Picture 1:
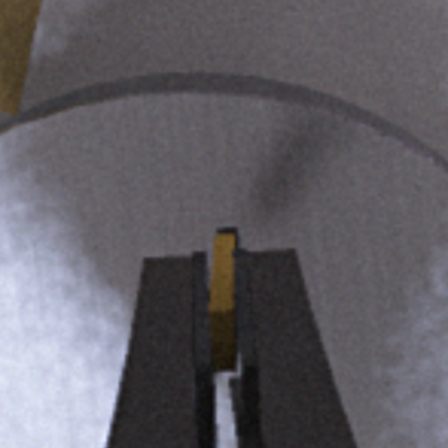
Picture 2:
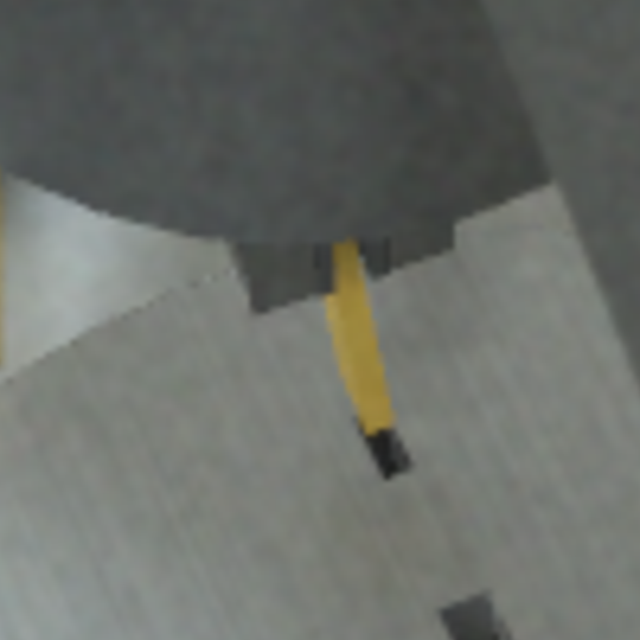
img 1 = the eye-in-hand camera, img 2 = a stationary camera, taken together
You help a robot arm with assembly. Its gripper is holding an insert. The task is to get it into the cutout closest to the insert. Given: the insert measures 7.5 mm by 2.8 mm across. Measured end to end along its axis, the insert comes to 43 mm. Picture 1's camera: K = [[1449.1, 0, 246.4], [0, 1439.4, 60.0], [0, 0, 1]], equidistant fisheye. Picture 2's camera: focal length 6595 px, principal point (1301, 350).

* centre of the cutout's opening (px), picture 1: (230, 252)
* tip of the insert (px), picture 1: (226, 260)
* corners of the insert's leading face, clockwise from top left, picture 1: (214, 235), (234, 233), (237, 284), (217, 285)
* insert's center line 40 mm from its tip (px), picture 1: (223, 334)
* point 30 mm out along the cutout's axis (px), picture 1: (228, 302)
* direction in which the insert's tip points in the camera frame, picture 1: [-0.01, -0.08, 1.00]
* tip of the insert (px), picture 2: (367, 397)
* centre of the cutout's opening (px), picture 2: (383, 443)
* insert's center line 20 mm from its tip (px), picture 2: (339, 272)
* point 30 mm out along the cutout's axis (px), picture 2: (342, 255)
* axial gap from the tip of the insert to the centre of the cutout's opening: 7.1 mm
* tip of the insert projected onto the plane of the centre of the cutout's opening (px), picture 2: (376, 440)
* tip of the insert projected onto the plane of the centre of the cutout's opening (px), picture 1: (226, 249)
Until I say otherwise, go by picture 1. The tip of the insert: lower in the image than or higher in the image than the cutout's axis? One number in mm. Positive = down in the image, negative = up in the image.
-0.5
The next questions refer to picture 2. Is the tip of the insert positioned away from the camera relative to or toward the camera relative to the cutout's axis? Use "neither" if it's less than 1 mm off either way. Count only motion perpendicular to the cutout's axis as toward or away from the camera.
neither
